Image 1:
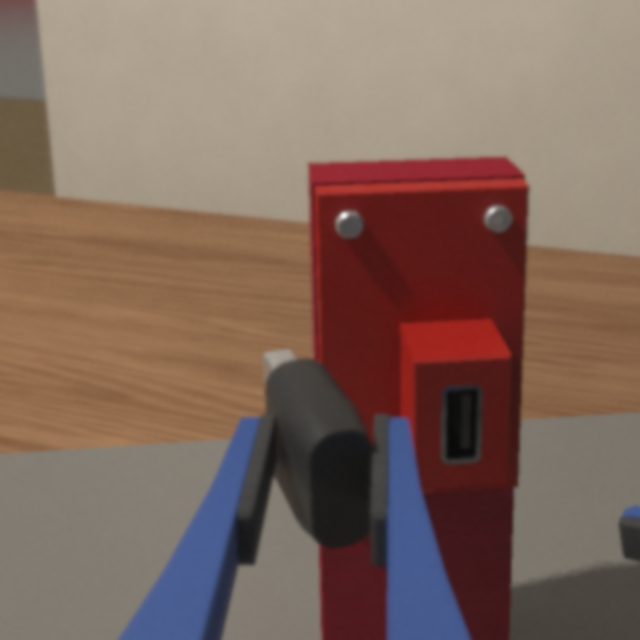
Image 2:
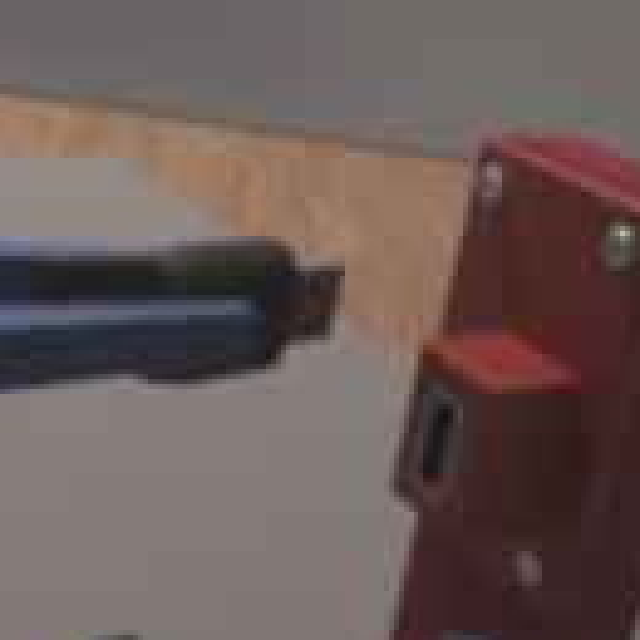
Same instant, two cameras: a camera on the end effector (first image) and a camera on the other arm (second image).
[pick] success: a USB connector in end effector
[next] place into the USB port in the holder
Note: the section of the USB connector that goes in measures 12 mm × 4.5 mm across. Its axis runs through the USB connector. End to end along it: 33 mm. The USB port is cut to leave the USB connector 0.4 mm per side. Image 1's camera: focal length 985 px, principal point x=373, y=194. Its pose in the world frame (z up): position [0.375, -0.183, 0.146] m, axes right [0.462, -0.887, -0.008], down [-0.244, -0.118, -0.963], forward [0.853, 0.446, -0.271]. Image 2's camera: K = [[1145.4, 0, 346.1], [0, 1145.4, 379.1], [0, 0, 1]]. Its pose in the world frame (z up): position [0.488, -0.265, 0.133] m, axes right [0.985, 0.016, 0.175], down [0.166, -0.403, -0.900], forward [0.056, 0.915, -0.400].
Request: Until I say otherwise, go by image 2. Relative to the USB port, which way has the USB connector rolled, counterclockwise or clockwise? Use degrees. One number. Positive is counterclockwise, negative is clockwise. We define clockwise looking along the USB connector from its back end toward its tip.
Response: 0
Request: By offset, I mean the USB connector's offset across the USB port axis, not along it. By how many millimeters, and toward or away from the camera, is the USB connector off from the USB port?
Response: 21.8 mm away from the camera.
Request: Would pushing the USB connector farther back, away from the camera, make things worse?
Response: Yes
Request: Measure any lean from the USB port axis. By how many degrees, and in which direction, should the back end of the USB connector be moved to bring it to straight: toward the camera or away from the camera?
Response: 13°, away from the camera
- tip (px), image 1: x=277, y=385
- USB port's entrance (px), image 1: x=461, y=424
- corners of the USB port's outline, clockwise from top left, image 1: x=446, y=390, x=478, y=388, x=476, y=458, x=445, y=460
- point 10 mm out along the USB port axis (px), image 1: x=474, y=456
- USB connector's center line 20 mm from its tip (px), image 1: x=313, y=442
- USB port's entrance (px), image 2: x=437, y=443
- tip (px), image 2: x=328, y=296
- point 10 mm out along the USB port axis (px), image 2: x=376, y=452
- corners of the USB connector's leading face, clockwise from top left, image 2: x=325, y=253, x=347, y=263, x=330, y=339, x=310, y=328
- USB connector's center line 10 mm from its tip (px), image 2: x=279, y=303
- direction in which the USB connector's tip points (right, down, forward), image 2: [0.68, -0.15, 0.72]
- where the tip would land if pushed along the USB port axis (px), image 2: x=333, y=296
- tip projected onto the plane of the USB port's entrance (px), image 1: x=277, y=383
